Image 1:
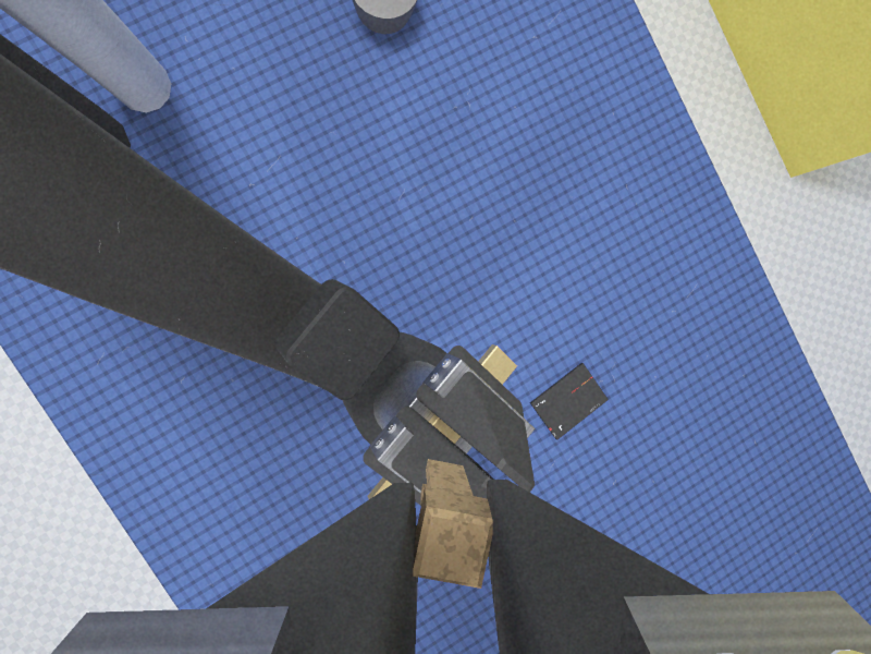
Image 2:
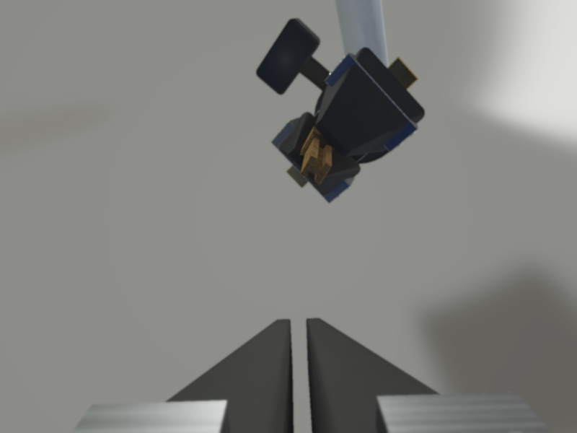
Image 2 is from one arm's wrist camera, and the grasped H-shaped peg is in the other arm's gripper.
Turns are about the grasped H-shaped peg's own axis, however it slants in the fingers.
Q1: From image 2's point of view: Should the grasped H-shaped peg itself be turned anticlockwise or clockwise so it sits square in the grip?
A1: clockwise

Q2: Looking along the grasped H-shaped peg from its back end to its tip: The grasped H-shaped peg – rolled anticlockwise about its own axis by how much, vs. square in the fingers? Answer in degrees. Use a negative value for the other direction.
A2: -14.1

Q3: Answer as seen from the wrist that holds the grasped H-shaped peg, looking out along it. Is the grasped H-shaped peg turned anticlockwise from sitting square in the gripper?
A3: no

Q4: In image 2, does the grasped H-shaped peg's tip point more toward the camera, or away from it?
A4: toward

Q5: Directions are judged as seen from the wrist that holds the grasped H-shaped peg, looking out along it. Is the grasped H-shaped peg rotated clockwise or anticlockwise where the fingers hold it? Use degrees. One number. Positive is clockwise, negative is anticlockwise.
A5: 14.1
